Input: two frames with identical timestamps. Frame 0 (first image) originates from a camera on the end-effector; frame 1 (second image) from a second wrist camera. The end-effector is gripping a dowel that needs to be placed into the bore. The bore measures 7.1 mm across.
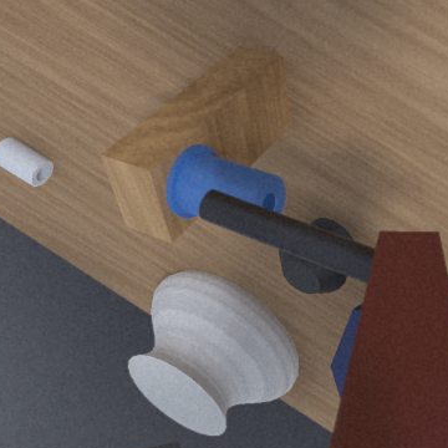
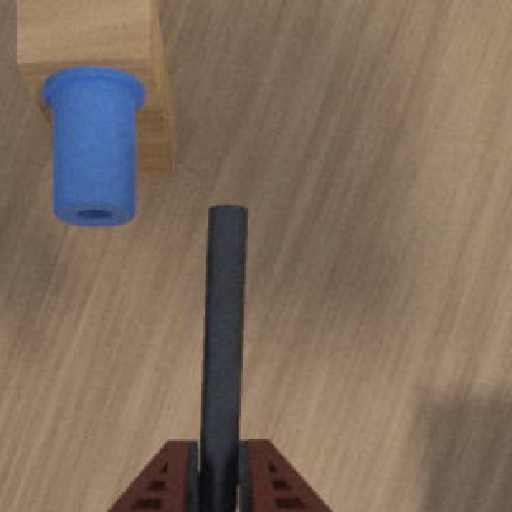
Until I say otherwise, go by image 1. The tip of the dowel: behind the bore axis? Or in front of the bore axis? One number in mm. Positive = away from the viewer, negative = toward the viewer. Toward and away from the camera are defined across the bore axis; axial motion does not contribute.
-40.5
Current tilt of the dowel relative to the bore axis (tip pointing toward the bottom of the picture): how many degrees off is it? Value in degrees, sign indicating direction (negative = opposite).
-2
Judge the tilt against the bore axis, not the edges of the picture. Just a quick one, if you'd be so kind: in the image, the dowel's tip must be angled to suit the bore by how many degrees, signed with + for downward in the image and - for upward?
+2°
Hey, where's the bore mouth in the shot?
(269, 206)
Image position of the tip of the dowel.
(209, 204)
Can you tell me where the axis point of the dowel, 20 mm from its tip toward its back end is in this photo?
(291, 235)
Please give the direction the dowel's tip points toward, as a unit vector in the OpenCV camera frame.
[-0.90, -0.31, 0.31]
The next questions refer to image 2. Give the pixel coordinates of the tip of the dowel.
(228, 210)
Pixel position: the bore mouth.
(95, 215)
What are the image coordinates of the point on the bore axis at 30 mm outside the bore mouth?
(96, 361)
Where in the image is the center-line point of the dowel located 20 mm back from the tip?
(223, 327)
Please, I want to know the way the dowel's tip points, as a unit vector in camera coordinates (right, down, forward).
[0.04, -1.00, 0.01]
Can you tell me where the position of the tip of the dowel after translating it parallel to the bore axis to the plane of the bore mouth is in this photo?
(227, 157)
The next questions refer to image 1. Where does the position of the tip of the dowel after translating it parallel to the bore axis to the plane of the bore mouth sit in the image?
(174, 192)
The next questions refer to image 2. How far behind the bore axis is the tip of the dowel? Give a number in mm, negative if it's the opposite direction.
-32.2
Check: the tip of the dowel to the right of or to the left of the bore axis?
Right
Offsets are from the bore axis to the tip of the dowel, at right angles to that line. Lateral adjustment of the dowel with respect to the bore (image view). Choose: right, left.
Left
